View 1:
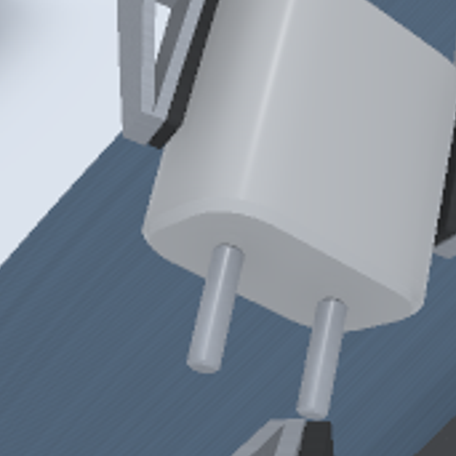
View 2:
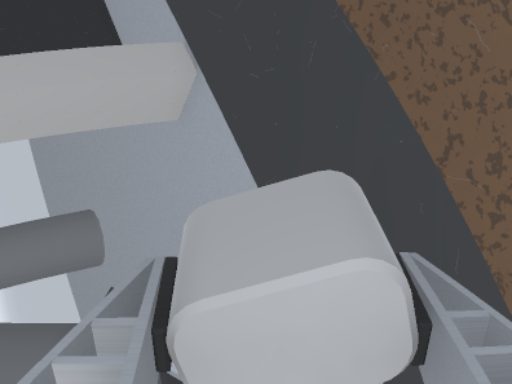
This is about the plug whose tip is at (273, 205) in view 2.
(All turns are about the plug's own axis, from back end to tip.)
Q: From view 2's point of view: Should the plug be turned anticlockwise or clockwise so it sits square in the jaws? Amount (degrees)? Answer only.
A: Clockwise, 16.3°
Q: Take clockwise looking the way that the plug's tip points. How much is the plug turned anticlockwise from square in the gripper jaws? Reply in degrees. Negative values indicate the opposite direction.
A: 16.3
